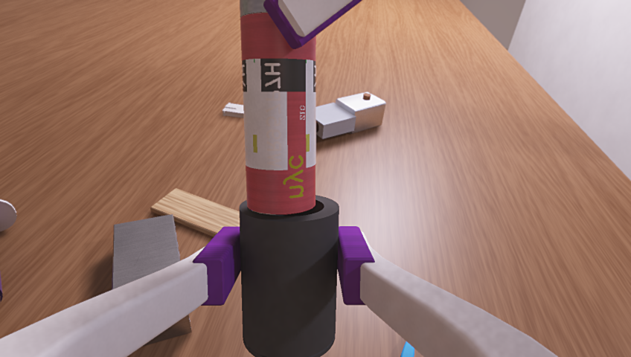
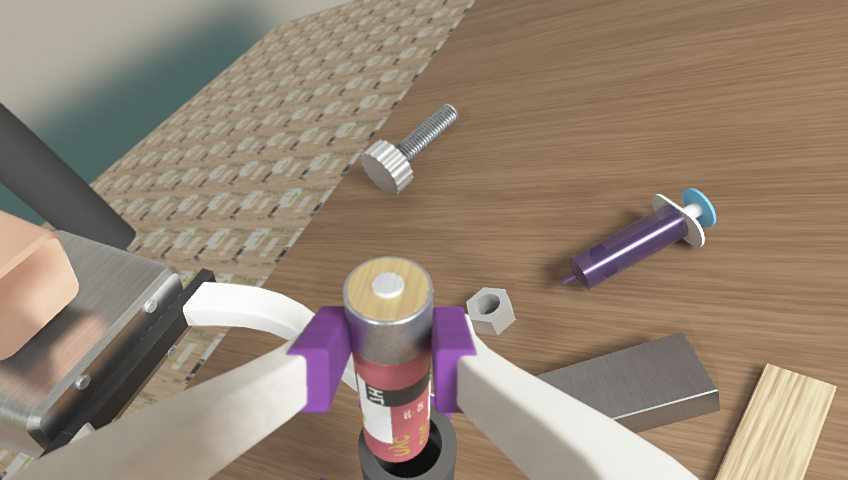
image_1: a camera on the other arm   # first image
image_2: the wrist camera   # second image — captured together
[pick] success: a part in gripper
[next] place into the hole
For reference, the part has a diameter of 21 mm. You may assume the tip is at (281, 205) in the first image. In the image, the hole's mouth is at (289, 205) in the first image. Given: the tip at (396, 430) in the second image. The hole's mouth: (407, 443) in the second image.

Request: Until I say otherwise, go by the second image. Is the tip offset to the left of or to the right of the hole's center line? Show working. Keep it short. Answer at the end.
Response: Tip at (396, 430), hole at (407, 443)
Gap along the axis ≈ 1.4 mm
Pushed straight in, it lands at (397, 432)
Its miss has a component of 9.9 px to the left
Scale that way ≈ 3.09 px/mm
Offset = 9.9 / 3.09 = 3.2 mm
Final answer: left
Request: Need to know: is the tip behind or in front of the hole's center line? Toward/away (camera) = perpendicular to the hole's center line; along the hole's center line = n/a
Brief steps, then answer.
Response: The second image: tip at (396, 430), hole at (407, 443)
The first image: tip at (281, 205), hole at (289, 205)
Let g be the gap along the axis, d the offset away from the second image's camera, and s the offset to the right in the second image
s ≈ -3.2 mm
In the second image it looks 4.0 mm out along the axis: 0.42 g + 0.91 d + 0.02 s = 4.0
In the first image it looks 0.1 mm out along the axis: 0.96 g - 0.09 d + 0.27 s = 0.1
Solving: g = 1.4 mm, d = 3.8 mm
Final answer: behind
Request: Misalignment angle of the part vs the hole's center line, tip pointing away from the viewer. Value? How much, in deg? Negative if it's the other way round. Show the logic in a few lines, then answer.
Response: Tip at (396, 430)
50 mm back along its center line: (391, 338)
If it were straight, that would be at (389, 340)
The difference has a component of 1.9 px away from the viewer
At about 3.22 px/mm, that's 1.9 / 3.22 = 0.6 mm
Its rear end leans asin(0.6 / 50) = 1° that way, so its tip points toward the viewer
Final answer: -1
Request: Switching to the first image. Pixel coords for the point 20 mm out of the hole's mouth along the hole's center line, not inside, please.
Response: (289, 143)
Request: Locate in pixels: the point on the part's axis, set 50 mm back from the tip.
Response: (278, 33)
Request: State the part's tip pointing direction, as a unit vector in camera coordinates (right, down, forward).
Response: [0.00, 0.98, 0.22]
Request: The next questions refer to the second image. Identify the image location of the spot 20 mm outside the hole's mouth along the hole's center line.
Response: (406, 412)
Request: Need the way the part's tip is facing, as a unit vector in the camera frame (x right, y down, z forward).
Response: [-0.01, 0.73, 0.69]
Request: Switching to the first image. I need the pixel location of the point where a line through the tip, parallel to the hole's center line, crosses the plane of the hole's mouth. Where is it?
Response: (281, 209)
